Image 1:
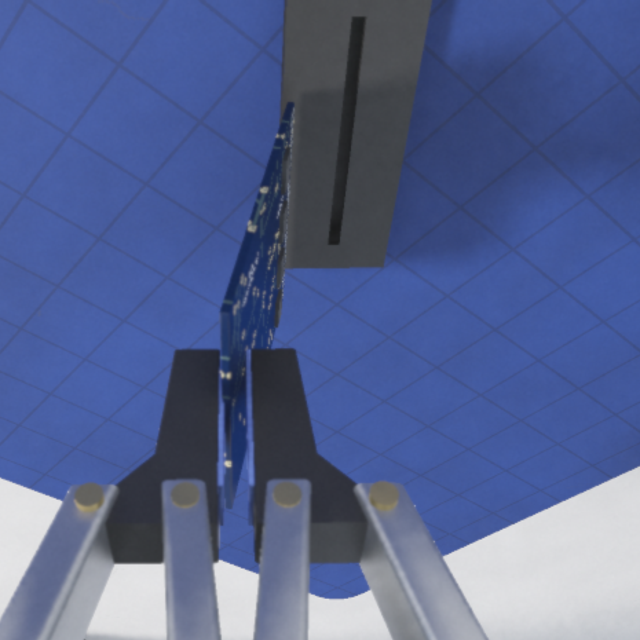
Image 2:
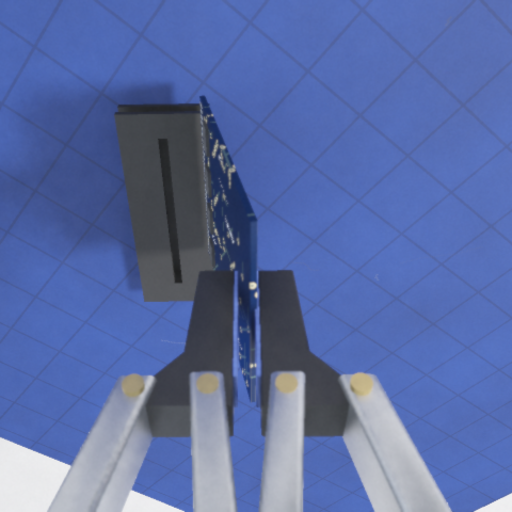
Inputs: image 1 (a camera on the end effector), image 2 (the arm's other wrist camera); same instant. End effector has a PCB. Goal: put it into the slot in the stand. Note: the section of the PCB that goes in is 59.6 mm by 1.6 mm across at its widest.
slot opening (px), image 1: (344, 145)
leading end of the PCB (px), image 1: (285, 210)
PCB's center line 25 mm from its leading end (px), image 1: (267, 275)
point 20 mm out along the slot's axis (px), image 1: (354, 195)
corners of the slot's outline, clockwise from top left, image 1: (351, 16), (366, 16), (339, 244), (327, 244)
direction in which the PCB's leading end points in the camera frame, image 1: [0.22, -0.70, 0.68]
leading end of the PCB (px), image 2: (206, 181)
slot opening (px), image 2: (171, 217)
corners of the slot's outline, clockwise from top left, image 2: (157, 138), (167, 138), (182, 283), (174, 283)
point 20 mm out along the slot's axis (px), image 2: (165, 251)
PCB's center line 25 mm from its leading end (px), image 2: (220, 223)
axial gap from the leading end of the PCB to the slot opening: 3 mm
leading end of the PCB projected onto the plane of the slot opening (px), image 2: (207, 176)
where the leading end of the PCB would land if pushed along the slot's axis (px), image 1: (284, 202)
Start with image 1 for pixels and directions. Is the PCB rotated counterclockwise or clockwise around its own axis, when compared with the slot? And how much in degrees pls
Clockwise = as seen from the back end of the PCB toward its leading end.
0°
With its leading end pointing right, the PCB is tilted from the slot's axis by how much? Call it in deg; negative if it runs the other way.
12
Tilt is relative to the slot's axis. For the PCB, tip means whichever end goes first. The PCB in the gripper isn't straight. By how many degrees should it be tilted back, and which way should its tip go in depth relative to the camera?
3°, tip toward the camera
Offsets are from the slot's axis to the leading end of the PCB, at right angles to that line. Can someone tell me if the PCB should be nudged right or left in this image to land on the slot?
It should be nudged right.
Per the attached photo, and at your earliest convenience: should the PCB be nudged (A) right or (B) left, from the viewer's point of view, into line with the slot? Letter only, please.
A
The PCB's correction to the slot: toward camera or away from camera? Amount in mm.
Toward camera, 14 mm.
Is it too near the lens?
No
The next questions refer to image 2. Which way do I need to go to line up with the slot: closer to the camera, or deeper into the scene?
Deeper into the scene.
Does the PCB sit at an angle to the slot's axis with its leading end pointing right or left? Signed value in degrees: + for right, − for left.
-12
